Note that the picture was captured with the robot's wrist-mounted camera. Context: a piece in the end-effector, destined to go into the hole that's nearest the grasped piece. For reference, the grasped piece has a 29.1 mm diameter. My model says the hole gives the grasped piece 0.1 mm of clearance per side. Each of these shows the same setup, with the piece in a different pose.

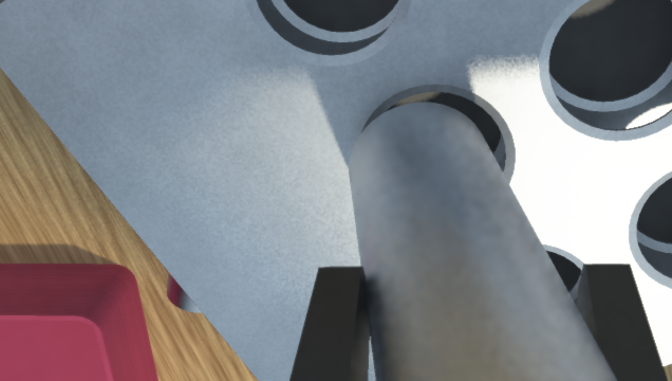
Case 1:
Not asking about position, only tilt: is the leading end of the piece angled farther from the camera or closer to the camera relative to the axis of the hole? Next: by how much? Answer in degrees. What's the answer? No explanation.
2° farther

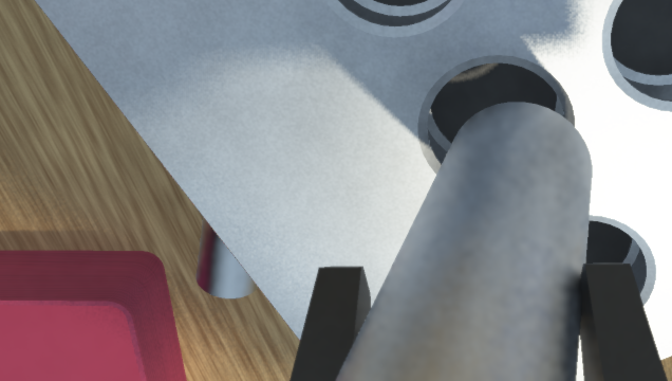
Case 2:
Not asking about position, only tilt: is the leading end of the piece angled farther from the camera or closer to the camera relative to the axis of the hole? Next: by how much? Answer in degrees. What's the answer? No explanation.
2° farther
